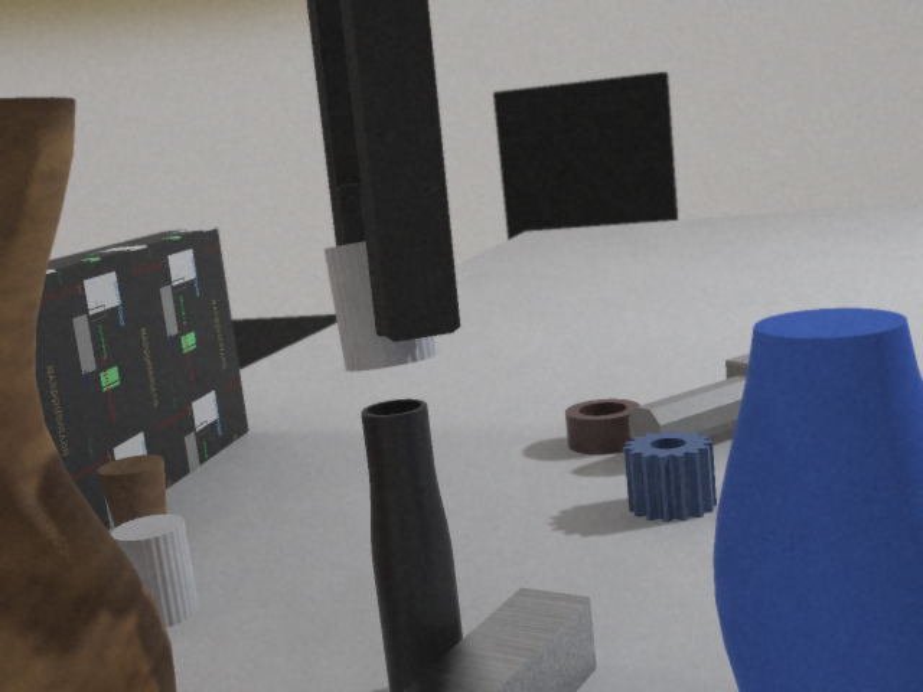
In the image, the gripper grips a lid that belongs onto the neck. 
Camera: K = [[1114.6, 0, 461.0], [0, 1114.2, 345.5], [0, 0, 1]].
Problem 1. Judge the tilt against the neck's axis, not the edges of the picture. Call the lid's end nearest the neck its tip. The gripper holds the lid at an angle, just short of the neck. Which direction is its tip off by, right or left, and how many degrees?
Right, 3 degrees
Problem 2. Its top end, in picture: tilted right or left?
left
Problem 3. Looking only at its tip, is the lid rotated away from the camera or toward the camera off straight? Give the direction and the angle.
Toward the camera, 7°
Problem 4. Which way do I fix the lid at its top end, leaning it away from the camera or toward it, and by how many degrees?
Toward the camera, 7°
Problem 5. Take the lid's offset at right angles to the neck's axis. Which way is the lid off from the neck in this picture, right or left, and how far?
Right, 0.7 mm
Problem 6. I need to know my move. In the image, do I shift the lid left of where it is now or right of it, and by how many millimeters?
Left of it, 0.7 mm
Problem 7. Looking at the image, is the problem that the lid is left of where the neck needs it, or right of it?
It's right of it.
